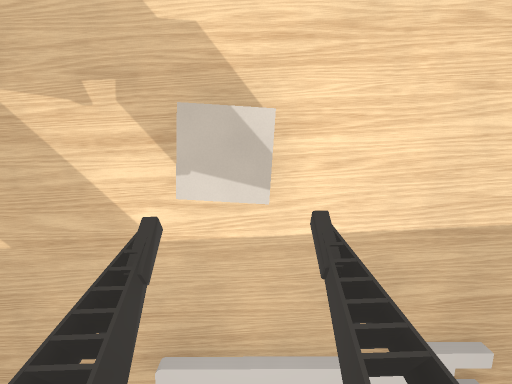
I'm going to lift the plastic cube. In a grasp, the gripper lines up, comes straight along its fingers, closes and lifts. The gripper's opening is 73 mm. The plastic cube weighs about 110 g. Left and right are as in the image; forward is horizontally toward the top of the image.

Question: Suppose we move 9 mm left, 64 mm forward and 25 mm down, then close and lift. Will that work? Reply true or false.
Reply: true
